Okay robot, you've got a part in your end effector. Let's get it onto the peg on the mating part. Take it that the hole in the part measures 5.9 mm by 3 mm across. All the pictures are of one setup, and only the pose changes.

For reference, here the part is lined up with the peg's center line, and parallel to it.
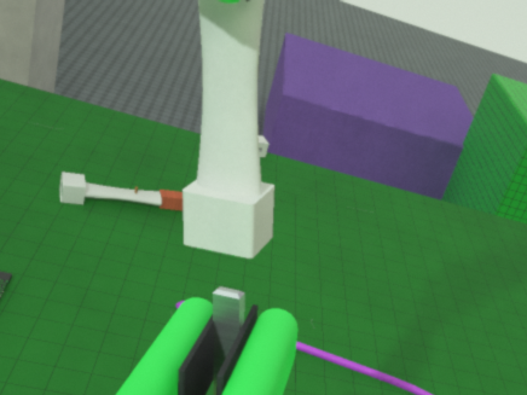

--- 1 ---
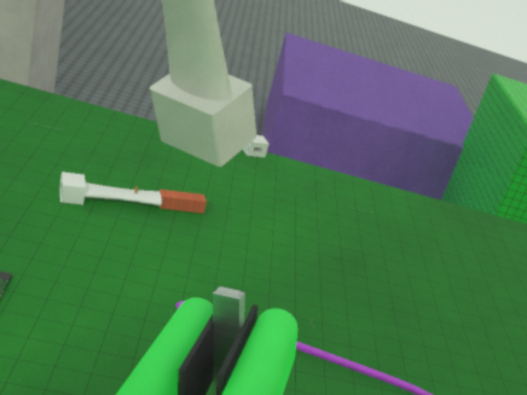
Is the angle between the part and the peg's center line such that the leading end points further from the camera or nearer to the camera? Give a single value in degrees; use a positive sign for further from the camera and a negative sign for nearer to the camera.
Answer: 18.3

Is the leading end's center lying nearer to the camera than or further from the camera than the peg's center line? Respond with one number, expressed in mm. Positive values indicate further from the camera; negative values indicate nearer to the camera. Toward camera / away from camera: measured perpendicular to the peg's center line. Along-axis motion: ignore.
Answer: 1.8
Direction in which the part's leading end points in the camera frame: [-0.04, 0.67, 0.74]
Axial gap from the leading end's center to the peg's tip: 29.3 mm

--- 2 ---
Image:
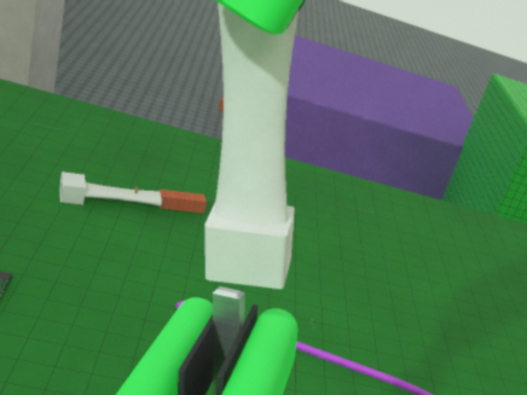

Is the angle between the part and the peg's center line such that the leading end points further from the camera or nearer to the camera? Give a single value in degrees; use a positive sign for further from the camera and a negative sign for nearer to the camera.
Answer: 5.3

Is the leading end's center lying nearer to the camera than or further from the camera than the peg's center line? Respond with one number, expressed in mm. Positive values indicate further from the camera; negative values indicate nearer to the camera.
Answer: -9.5
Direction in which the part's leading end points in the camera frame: [-0.12, 0.82, 0.56]
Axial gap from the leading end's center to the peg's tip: 9.6 mm
